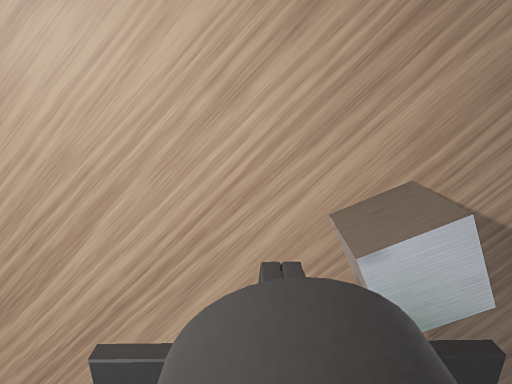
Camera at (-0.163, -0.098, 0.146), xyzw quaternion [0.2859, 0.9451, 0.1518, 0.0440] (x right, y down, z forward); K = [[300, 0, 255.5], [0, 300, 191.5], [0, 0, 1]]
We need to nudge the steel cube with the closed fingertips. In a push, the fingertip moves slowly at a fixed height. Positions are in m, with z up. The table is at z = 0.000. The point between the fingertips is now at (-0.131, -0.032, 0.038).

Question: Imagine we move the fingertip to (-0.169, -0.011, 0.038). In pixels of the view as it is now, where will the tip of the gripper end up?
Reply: (384, 266)

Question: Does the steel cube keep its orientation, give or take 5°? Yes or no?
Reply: No

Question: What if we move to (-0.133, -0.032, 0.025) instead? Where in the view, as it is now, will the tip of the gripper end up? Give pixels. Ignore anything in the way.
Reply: (281, 257)

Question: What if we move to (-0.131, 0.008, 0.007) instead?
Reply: (314, 295)

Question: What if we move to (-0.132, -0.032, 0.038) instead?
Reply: (280, 275)

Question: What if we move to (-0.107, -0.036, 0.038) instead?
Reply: (226, 295)

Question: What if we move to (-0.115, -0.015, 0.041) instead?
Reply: (269, 327)
